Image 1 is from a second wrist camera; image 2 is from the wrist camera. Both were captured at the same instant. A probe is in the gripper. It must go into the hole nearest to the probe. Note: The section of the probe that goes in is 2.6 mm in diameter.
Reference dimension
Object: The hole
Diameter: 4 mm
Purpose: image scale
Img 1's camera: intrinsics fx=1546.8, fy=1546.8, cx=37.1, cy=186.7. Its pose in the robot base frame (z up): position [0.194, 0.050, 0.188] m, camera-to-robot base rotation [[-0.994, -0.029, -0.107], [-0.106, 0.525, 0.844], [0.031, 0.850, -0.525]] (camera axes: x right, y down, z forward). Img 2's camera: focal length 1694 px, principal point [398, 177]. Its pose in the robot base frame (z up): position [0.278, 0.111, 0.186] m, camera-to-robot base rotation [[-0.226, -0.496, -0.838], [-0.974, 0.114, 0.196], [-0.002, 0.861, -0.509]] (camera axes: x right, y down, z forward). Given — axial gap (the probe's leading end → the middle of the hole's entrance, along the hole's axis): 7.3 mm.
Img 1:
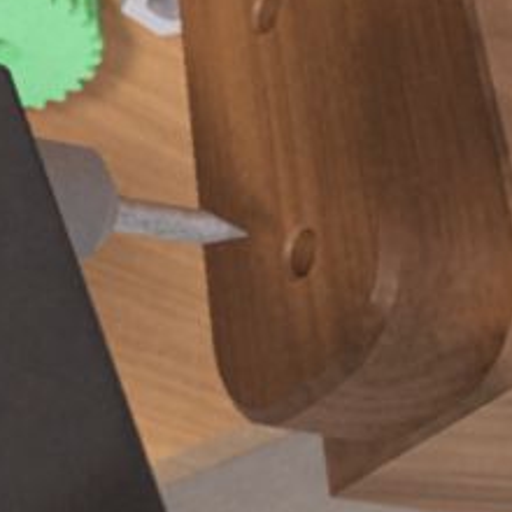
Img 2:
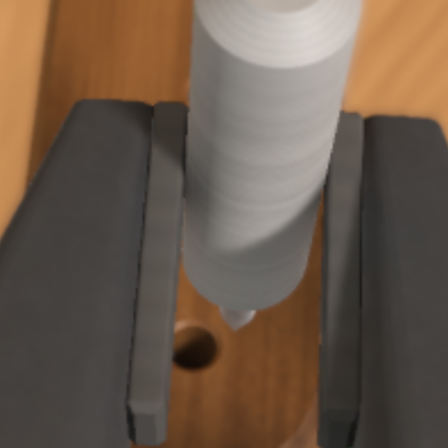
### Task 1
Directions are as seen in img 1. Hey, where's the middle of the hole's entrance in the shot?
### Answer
[299, 251]

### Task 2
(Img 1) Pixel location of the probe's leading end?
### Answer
[245, 234]

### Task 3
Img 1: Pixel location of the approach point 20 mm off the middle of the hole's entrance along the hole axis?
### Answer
[75, 204]

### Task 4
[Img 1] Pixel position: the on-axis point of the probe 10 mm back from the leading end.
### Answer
[132, 215]

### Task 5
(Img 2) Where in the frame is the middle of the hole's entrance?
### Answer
[192, 345]

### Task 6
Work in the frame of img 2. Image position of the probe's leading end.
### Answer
[234, 328]

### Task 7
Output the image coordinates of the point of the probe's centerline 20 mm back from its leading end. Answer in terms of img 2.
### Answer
[249, 220]

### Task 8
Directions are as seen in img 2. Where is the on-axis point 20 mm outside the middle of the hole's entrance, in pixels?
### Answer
[190, 227]

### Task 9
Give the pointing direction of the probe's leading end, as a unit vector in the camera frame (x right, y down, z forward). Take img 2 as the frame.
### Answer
[-0.13, 0.44, 0.89]

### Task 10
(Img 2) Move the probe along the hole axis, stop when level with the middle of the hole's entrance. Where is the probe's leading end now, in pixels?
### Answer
[233, 367]

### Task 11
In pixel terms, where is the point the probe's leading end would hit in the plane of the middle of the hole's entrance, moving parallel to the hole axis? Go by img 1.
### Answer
[325, 251]

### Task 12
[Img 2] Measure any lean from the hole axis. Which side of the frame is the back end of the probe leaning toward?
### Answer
Right

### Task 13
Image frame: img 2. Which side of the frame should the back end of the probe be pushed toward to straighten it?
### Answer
Left

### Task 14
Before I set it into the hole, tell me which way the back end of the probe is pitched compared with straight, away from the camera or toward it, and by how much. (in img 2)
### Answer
Toward the camera by 4°

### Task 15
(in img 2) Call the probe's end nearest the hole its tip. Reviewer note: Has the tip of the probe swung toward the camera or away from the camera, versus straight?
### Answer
The tip has swung 4° away from the camera.

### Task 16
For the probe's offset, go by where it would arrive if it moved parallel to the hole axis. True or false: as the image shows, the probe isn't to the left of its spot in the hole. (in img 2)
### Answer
True

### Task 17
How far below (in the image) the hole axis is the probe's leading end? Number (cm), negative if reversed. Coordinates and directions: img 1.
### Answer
-0.05
